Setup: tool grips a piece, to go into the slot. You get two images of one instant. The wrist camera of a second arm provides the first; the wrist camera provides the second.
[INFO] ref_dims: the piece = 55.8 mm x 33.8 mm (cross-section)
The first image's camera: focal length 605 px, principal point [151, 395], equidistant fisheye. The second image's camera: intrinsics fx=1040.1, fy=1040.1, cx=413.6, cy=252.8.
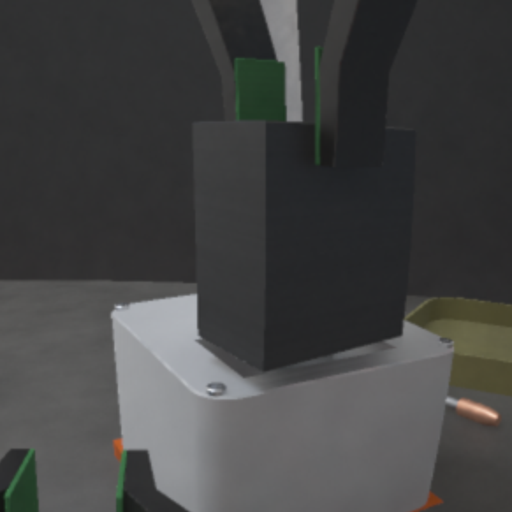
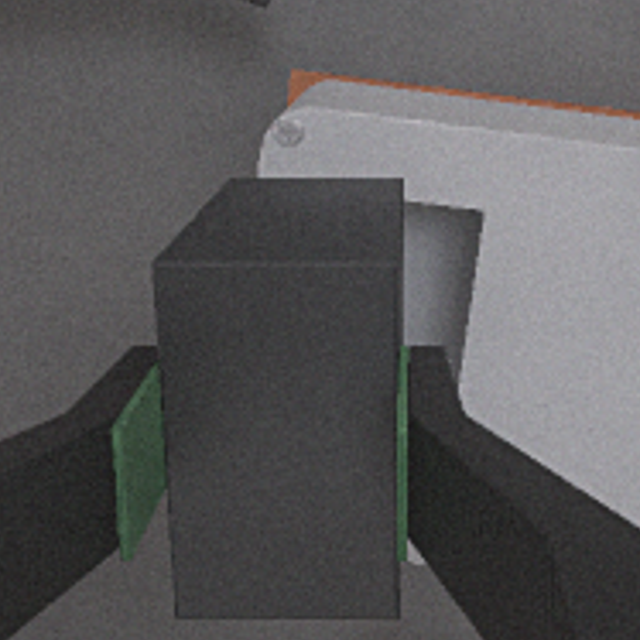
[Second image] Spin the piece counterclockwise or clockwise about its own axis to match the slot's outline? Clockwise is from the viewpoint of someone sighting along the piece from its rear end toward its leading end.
clockwise
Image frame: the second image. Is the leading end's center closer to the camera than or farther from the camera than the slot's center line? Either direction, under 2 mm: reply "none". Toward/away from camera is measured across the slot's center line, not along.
closer
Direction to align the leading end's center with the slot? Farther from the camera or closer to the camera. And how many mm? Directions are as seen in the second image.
5.2 mm farther
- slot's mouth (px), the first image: [295, 343]
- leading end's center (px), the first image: [302, 336]
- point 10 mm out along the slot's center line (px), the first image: [296, 314]
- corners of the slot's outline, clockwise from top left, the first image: [194, 339], [334, 317], [396, 347], [243, 378]
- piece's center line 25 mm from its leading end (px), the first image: [305, 257]
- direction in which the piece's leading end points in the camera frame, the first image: [0.04, 0.90, 0.43]
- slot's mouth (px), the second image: [380, 333]
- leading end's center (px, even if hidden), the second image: [320, 311]
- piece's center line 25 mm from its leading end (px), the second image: [308, 354]
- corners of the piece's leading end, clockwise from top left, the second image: [234, 179], [400, 179], [401, 435], [245, 435]
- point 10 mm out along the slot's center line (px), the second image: [379, 349]
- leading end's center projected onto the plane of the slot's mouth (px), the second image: [323, 301]
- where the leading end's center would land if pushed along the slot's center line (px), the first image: [301, 358]
